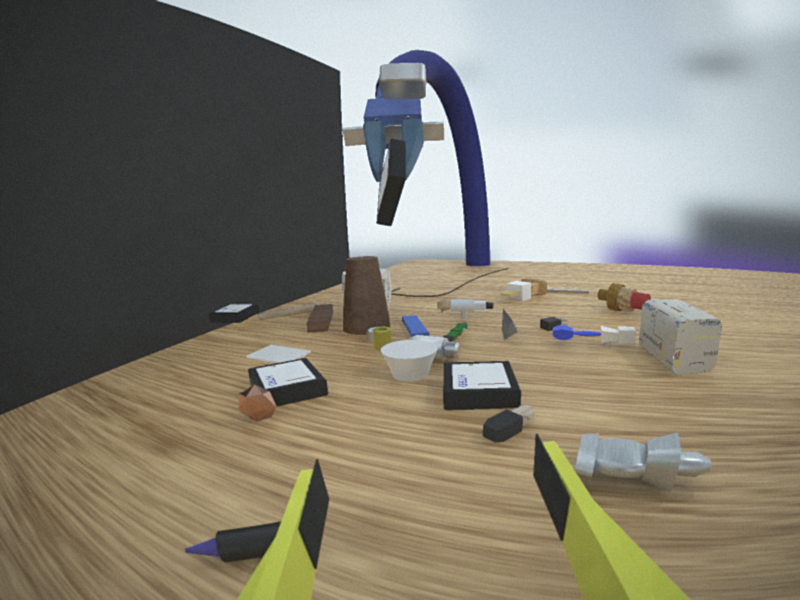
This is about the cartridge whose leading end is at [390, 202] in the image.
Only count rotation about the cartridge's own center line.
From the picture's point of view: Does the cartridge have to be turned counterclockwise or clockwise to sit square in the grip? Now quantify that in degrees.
counterclockwise, 17°
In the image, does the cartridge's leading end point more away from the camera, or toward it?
toward
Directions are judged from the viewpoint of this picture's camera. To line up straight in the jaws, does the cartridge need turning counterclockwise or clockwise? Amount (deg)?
counterclockwise, 17°
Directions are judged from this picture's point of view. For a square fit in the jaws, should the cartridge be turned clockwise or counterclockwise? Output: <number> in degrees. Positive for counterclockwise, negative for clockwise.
17
